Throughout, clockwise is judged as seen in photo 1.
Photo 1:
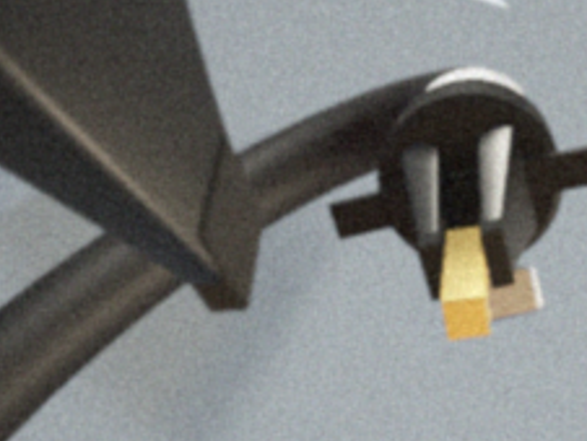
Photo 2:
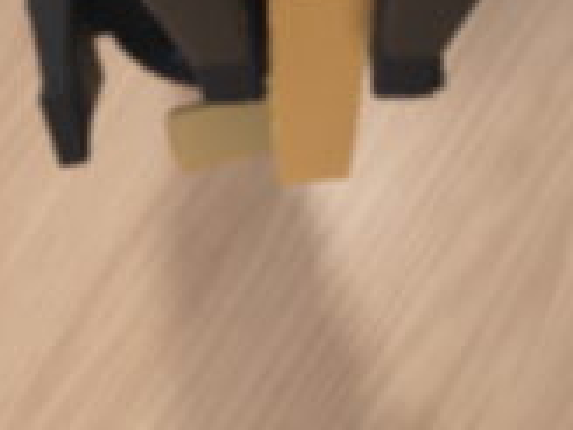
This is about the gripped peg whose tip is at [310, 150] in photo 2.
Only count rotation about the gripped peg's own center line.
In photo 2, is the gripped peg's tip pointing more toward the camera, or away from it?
away
